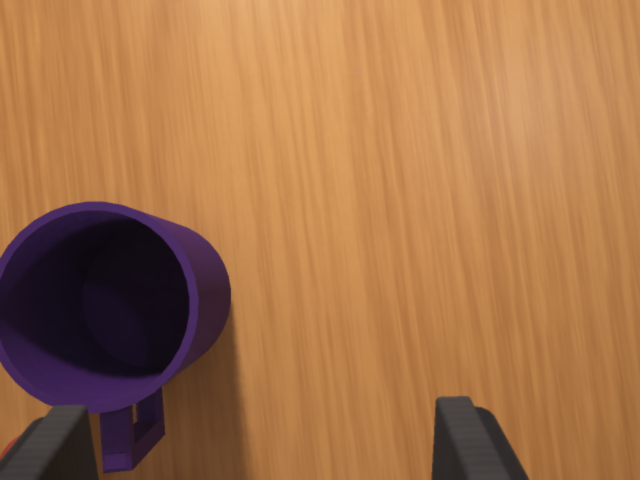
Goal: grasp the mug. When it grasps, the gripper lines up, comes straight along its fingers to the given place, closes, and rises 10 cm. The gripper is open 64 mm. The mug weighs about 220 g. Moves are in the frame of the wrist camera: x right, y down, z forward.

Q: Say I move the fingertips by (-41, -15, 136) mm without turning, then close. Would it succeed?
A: Yes.
